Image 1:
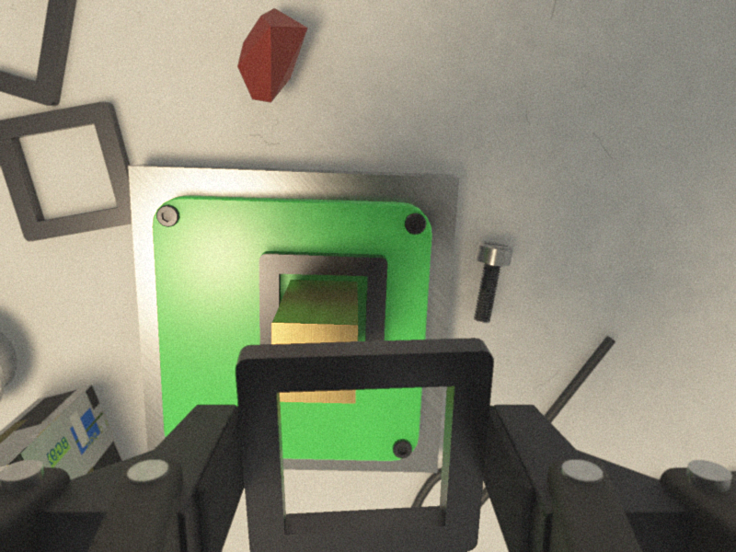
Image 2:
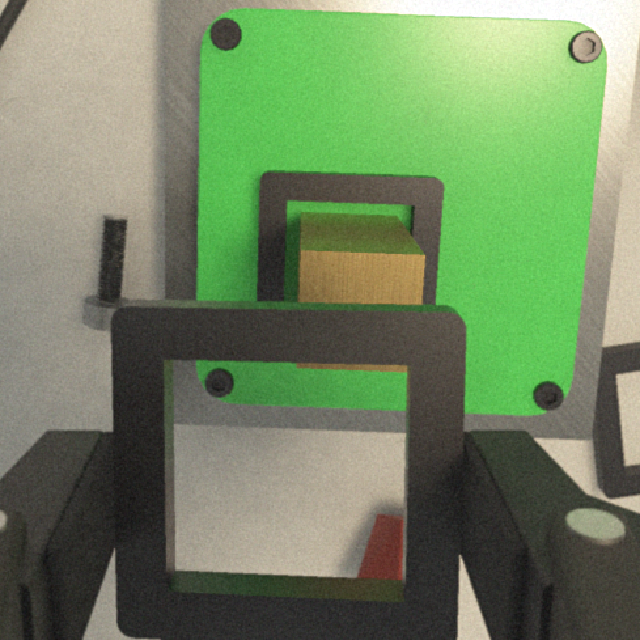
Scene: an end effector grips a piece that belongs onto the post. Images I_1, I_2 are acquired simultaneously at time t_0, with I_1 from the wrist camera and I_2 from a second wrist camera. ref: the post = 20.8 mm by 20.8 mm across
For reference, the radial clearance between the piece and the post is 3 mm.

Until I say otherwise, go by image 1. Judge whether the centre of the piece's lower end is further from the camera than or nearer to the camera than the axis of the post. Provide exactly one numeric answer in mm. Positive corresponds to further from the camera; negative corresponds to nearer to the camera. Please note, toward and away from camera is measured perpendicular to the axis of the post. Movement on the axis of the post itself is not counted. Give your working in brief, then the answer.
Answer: Image 1: leading end at (363, 444), post at (314, 363)
Image 2: leading end at (288, 465), post at (359, 312)
Let g be the gap along the axis, d the offset away from image 1's camera, and s the offset to the right in image 1
s ≈ 11.0 mm
In image 1 it looks 11.8 mm out along the axis: 0.4 g + 0.91 d - 0.09 s = 11.8
In image 2 it looks 15.2 mm out along the axis: 0.29 g - 0.9 d - 0.32 s = 15.2
Solving: g = 45.8 mm, d = -6.1 mm
Answer: -6.1
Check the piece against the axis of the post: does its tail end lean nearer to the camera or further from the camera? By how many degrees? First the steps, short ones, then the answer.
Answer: Leading end at (363, 444)
10 mm back along its center line: (368, 485)
If it were straight, that would be at (364, 480)
The difference has a component of 5.1 px further from the camera
At about 5.85 px/mm, that's 5.1 / 5.85 = 0.9 mm
Its tail end leans asin(0.9 / 10) = 5° that way, so its leading end points nearer to the camera
Answer: 5 degrees further
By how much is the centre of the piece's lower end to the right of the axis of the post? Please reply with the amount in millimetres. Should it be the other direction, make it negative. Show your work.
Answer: Leading end at (363, 444), post at (314, 363)
Gap along the axis ≈ 46.3 mm
Pushed straight on, it lands at (361, 344)
Its miss has a component of 45.0 px to the right
Scale that way ≈ 4.07 px/mm
Offset = 45.0 / 4.07 = 11.1 mm
Answer: 11.1
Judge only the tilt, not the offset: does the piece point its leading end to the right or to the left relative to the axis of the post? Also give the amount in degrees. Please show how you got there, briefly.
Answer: Leading end at (363, 444)
10 mm back along its center line: (368, 485)
If it were straight, that would be at (364, 480)
The difference has a component of 4.6 px to the right
At about 6.64 px/mm, that's 4.6 / 6.64 = 0.7 mm
Its tail end leans asin(0.7 / 10) = 4° that way, so its leading end points to the left
Answer: 4 degrees left
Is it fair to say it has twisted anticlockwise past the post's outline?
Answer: Yes
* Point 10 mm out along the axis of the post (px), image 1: (311, 381)
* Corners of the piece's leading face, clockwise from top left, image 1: (238, 344), (486, 336), (470, 530), (253, 542)
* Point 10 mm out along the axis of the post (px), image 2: (364, 330)
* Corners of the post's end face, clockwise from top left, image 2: (301, 250), (425, 255), (416, 372), (296, 368)
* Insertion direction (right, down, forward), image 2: [0.02, -0.20, 0.98]
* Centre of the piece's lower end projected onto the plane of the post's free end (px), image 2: (292, 341)
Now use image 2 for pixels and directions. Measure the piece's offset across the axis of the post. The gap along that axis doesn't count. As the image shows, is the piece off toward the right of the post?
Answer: No
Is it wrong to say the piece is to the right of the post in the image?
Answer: Yes
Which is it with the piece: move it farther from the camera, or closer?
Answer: Move it closer to the camera, 3.9 mm.
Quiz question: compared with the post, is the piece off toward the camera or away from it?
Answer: Away from it
